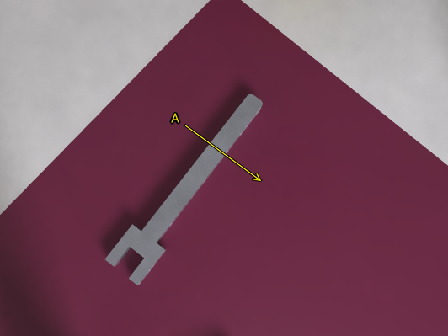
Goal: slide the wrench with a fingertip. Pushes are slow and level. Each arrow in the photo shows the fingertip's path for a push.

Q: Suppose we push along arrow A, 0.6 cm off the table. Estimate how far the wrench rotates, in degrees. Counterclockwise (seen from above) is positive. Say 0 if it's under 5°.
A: -34
